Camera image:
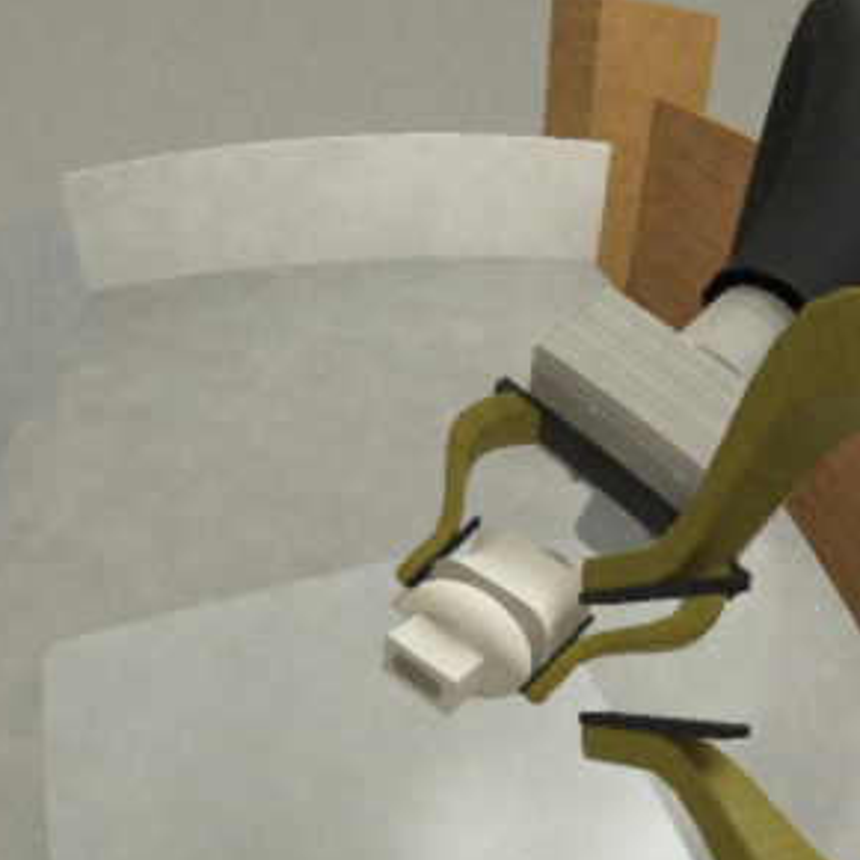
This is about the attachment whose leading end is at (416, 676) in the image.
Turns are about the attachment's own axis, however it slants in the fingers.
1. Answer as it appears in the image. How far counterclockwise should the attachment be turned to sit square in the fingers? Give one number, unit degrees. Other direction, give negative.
-13

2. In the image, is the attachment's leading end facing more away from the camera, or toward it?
toward

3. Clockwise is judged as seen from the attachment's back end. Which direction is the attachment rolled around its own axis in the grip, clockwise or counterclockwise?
clockwise

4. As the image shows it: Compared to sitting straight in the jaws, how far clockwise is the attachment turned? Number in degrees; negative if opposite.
-13

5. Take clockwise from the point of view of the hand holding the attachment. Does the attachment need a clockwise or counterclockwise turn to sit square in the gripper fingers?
counterclockwise
